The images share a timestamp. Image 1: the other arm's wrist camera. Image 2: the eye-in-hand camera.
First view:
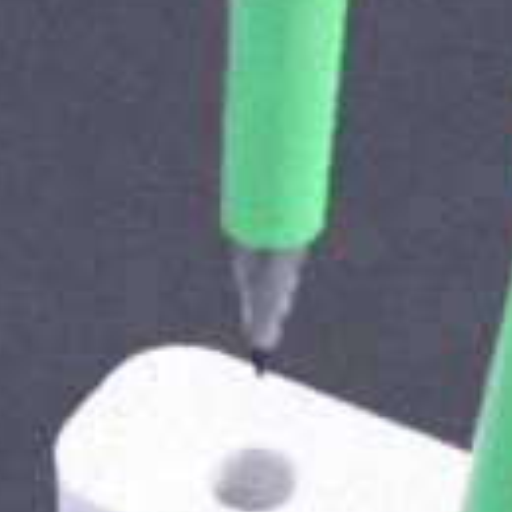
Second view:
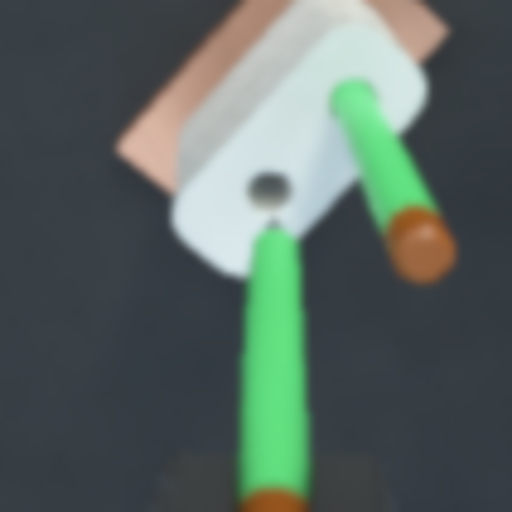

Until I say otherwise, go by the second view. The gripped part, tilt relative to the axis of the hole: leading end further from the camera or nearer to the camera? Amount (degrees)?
Further, 1°

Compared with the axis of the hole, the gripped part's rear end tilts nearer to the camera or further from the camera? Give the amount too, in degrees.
Nearer, 1°
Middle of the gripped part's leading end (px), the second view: [273, 216]
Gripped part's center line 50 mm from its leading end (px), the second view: [273, 343]
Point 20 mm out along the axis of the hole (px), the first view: [265, 304]

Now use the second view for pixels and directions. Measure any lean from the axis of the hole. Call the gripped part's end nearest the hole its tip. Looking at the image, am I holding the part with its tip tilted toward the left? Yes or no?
No

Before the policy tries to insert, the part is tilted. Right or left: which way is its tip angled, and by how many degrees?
Right, 3 degrees
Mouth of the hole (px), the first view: [251, 474]
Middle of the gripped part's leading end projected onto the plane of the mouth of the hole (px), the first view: [251, 475]
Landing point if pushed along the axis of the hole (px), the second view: [270, 193]
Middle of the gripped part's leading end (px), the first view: [259, 376]
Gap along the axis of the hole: 12.2 mm
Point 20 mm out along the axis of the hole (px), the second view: [275, 232]
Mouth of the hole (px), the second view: [269, 193]
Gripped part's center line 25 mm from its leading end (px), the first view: [279, 110]
